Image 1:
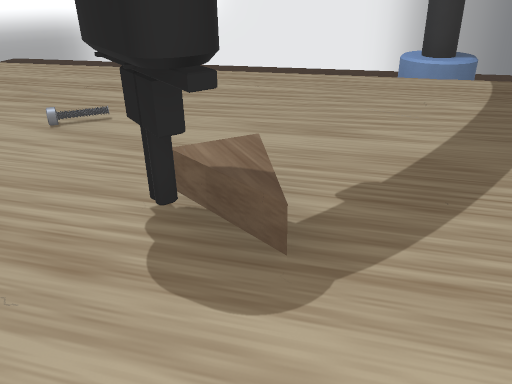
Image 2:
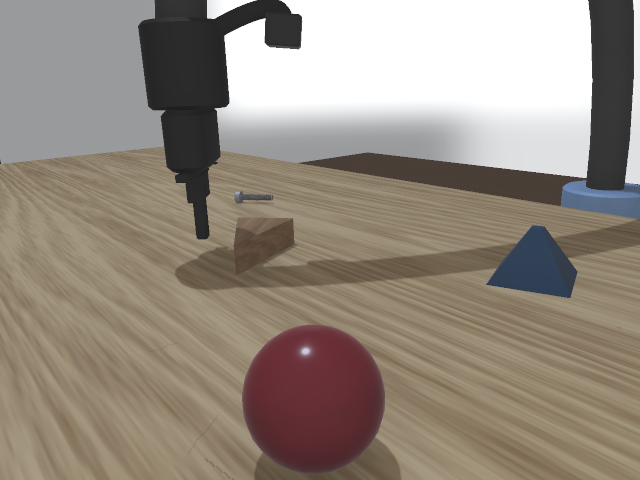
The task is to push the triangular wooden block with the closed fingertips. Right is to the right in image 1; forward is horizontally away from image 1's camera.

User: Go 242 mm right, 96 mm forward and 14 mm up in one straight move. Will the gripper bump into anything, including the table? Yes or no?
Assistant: Yes
